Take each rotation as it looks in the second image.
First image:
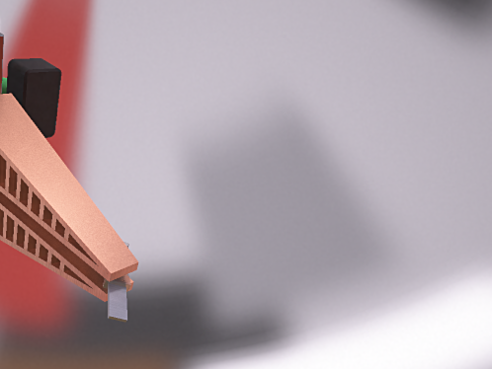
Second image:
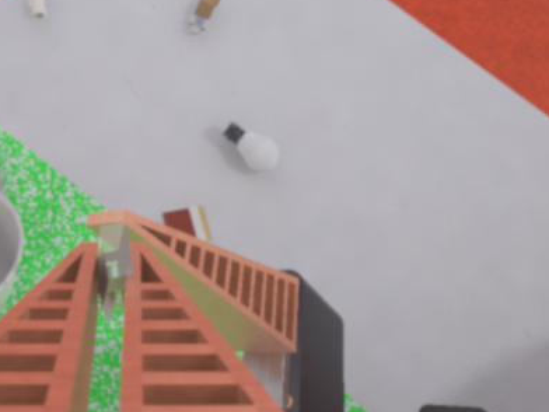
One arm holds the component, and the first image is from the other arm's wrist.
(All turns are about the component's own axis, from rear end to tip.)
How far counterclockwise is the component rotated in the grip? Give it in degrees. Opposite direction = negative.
11
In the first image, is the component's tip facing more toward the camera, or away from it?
toward
